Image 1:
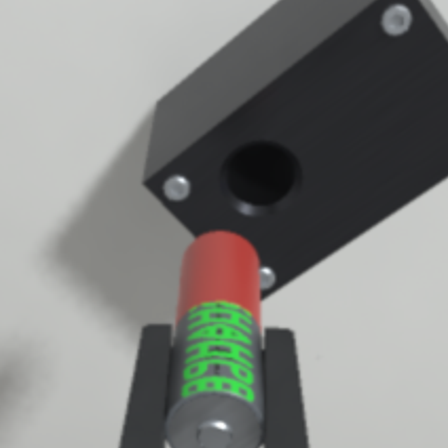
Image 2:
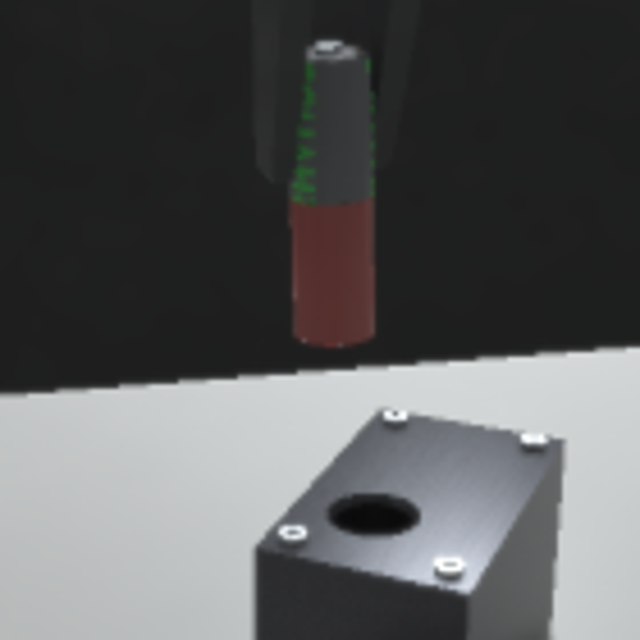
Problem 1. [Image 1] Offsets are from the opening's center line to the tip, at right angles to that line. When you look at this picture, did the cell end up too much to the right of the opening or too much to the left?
left
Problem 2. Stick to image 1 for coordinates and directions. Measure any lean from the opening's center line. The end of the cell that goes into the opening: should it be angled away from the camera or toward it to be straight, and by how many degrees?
Toward the camera, 4°
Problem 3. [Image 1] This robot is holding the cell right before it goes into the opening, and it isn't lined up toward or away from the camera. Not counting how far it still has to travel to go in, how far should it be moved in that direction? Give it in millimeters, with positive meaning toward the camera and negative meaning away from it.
-1.5 mm
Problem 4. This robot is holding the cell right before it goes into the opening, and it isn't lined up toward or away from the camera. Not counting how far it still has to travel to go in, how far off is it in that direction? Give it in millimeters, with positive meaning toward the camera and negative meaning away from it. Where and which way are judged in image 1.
+1.5 mm
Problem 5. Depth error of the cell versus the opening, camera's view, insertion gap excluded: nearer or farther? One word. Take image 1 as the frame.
nearer
